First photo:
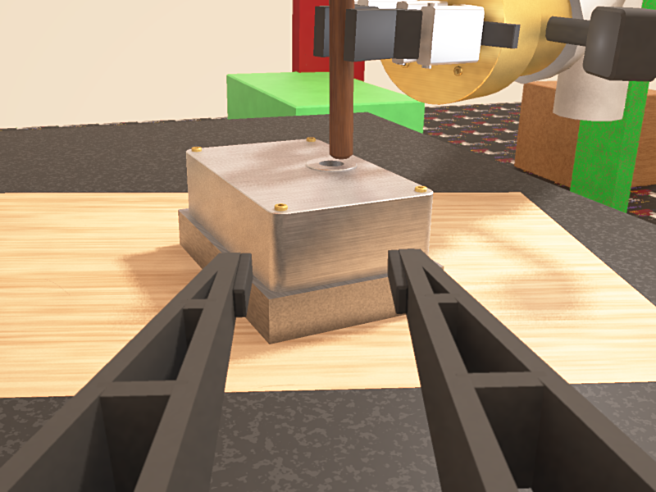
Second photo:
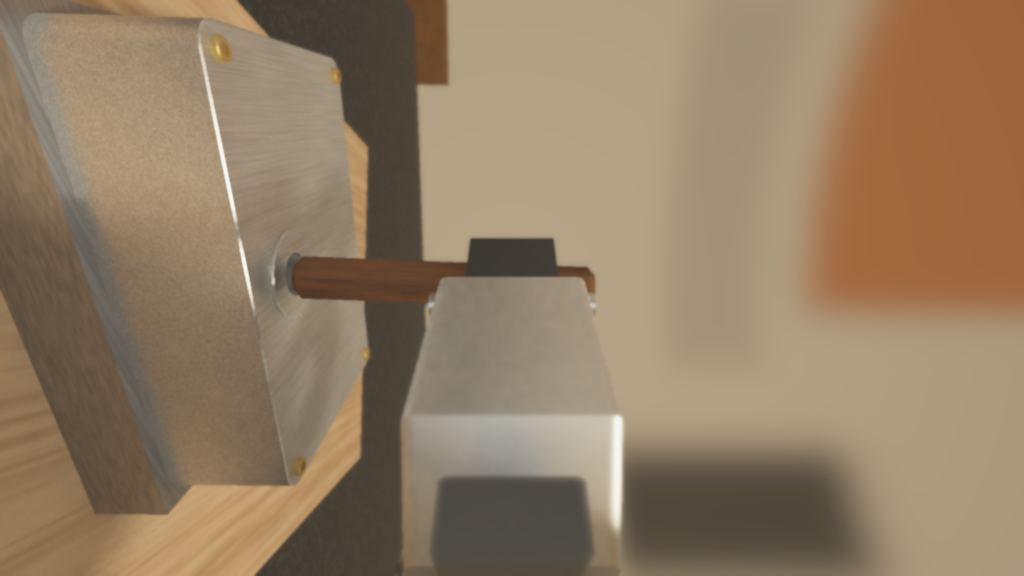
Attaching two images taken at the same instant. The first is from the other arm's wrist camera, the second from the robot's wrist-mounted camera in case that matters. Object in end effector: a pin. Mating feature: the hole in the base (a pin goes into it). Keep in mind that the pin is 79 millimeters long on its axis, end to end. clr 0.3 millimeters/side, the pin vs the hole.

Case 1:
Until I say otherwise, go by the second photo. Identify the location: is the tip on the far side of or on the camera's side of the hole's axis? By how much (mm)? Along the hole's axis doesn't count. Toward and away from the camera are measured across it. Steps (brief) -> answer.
The second photo: tip at (297, 277), hole at (296, 274)
The first photo: tip at (341, 157), hole at (331, 163)
Let g be the gap along the axis, d the offset away from the second photo's camera, and s the offset downward in the second photo
s ≈ 0.9 mm
In the second photo it looks 0.4 mm out along the axis: 0.91 g + 0.42 d = 0.4
In the first photo it looks 4.6 mm across the axis (right is positive): -0.99 d - 0.13 s = 4.6
Solving: g = 2.6 mm, d = -4.8 mm
Answer: camera's side, 4.8 mm
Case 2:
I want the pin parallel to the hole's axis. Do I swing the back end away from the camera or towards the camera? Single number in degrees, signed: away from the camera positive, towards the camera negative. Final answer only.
-1
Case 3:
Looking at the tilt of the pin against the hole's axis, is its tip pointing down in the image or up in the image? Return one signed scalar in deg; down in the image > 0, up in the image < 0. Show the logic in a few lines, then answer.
Tip at (297, 277)
50 mm back along its center line: (485, 283)
If it were straight, that would be at (485, 280)
The difference has a component of 3.4 px down in the image
At about 3.7 px/mm, that's 3.4 / 3.7 = 0.9 mm
Its back end leans asin(0.9 / 50) = 1° that way, so its tip points up in the image
Answer: -1
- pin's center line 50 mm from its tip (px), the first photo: (341, 49)
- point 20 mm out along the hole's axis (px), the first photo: (332, 121)
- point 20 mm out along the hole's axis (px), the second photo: (368, 275)
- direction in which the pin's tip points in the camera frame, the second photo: [-1.00, -0.04, -0.04]
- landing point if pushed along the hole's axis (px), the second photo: (287, 277)
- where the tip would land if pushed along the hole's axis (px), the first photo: (340, 162)
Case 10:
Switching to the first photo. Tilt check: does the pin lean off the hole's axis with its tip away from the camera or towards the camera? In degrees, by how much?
towards, 1°
